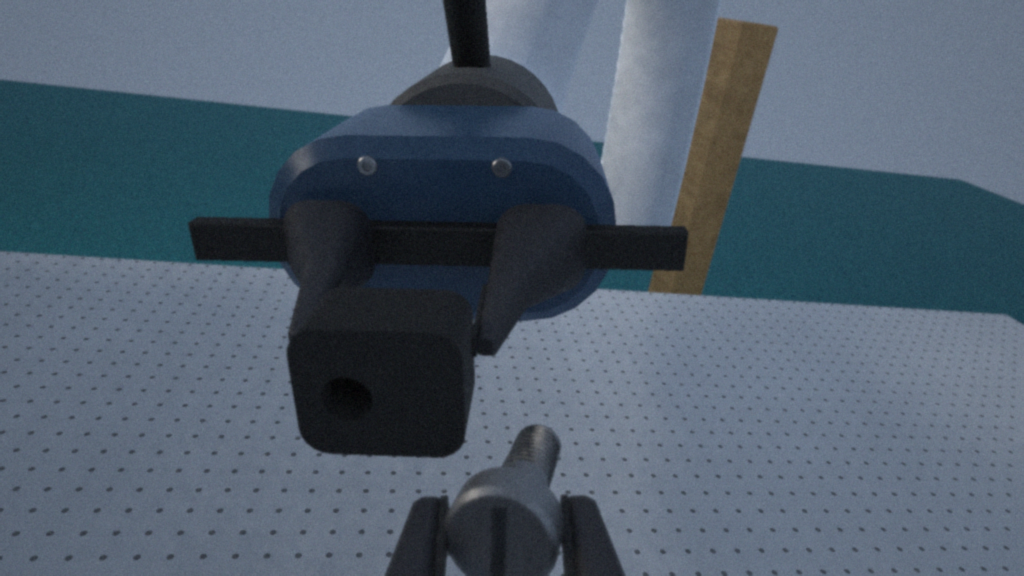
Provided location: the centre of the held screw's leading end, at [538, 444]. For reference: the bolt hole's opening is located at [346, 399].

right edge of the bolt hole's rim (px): [372, 405]
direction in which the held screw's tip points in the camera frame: [0.22, -0.22, 0.95]
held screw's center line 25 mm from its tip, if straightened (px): [536, 565]

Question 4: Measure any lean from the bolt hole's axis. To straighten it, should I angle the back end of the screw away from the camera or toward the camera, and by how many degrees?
Away from the camera, 9 degrees
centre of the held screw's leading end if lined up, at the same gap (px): [340, 411]
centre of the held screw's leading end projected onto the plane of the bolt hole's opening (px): [538, 432]

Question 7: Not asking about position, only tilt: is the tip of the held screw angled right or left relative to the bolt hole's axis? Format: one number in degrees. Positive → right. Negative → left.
13
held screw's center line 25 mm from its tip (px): [503, 531]

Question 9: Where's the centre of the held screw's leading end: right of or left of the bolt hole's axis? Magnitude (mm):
right, 33 mm

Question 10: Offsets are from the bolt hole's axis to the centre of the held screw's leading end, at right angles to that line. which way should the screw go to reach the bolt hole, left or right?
left
